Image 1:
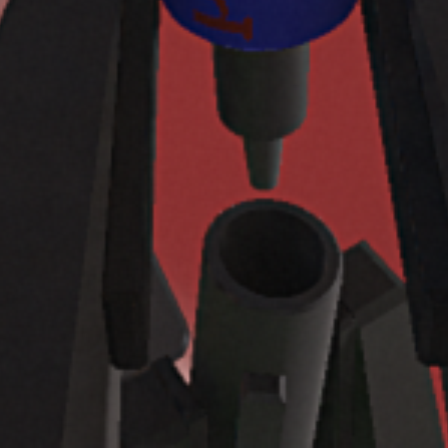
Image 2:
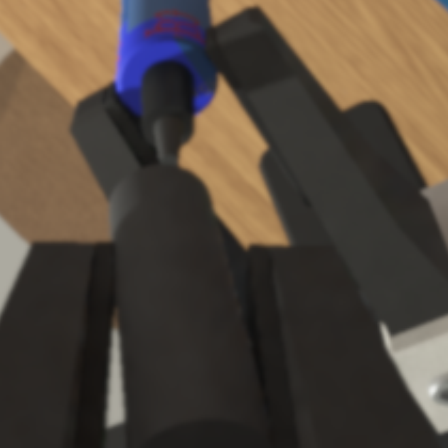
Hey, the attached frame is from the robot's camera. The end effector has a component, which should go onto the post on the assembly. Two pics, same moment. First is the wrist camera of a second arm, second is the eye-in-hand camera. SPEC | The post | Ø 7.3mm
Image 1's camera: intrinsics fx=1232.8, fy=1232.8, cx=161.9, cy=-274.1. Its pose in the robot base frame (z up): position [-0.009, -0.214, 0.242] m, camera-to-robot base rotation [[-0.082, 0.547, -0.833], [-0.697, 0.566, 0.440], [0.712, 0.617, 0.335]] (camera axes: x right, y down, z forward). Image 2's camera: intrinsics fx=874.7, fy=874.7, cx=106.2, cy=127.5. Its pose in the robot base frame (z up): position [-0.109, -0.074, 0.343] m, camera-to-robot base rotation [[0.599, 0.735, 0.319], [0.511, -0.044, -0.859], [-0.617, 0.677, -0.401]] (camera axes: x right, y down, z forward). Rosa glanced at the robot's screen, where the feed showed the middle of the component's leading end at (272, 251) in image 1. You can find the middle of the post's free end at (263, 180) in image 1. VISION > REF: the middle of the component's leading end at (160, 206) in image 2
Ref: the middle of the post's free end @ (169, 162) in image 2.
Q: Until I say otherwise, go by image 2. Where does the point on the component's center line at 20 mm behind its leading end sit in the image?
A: (181, 336)
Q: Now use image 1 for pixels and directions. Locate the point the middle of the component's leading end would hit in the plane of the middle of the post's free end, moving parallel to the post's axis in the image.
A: (271, 167)
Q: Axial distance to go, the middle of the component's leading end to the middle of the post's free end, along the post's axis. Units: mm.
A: 9 mm
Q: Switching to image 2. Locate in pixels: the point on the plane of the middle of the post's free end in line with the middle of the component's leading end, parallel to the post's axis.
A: (159, 157)
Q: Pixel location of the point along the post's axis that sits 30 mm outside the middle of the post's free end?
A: (175, 361)
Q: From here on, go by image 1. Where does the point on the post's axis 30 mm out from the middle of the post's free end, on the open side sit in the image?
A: (269, 434)
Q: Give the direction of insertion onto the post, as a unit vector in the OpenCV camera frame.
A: [-0.05, -0.90, -0.44]
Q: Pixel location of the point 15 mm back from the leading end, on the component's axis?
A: (255, 374)
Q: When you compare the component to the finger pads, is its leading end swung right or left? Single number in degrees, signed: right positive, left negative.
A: 6
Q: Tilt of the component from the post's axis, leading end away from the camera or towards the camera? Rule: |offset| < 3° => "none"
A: none
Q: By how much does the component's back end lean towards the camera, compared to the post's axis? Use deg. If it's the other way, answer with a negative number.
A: 0
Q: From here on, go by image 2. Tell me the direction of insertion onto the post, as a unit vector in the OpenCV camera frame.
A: [0.04, -0.56, 0.83]
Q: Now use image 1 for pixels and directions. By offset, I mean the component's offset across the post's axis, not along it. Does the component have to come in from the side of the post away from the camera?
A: Yes
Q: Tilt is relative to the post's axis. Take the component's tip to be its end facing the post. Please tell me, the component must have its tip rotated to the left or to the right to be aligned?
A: To the left.
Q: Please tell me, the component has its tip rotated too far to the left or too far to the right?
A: Too far to the right.
